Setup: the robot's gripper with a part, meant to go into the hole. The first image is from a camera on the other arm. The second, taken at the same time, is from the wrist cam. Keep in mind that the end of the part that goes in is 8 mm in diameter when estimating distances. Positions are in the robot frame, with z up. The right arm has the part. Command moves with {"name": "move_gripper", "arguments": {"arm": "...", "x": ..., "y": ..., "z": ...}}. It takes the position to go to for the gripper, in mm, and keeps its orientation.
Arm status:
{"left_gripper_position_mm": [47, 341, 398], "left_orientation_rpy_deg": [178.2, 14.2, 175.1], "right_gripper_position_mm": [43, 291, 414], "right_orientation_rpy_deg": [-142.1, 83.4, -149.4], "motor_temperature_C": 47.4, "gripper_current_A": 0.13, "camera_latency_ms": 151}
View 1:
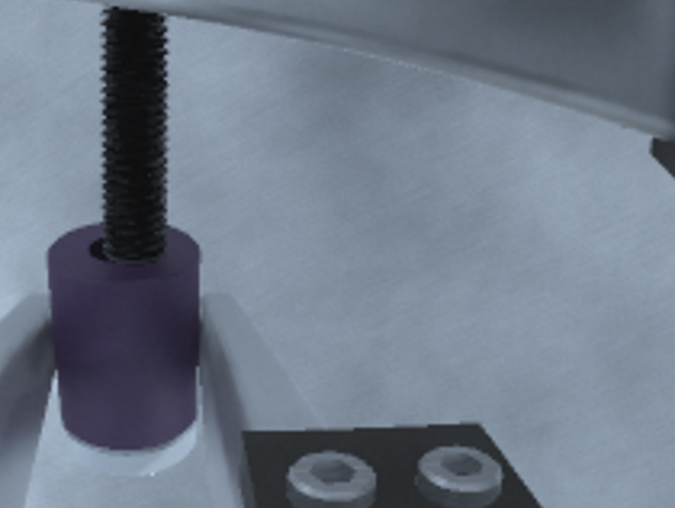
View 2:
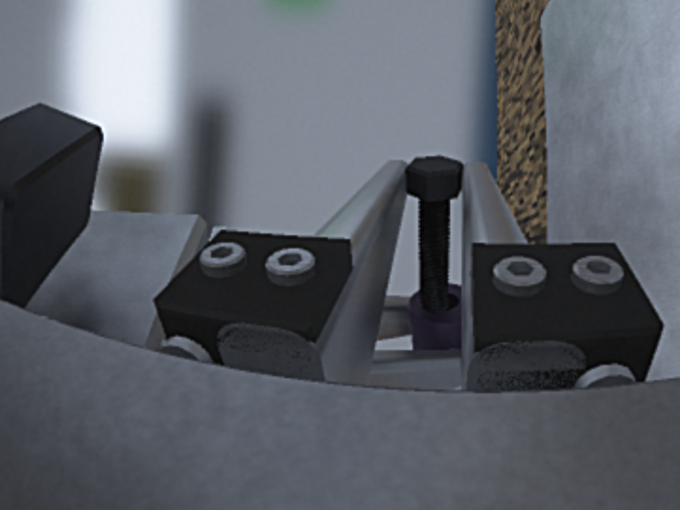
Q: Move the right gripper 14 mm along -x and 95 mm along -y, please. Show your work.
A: Now at [43, 291, 414]
Move by [-14, -95, 0]
x: 43 - 14 = 29
y: 291 - 95 = 196
z: 414 + 0 = 414
Answer: {"name": "move_gripper", "arguments": {"arm": "right", "x": 29, "y": 196, "z": 414}}

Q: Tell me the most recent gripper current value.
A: 0.13 A
